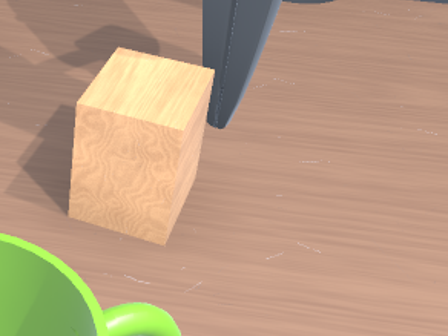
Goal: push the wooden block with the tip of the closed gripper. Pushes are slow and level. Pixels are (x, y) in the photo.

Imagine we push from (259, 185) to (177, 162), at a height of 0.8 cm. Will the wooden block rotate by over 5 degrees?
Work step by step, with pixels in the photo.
In the photo, it goes mostly left.
The center of mass is at (140, 144). Projected to the push's height, it's at (135, 184).
The push's line passes above the center of mass.
Pushing left, above the center of mass, turns it counterclockwise.
Answer: Yes
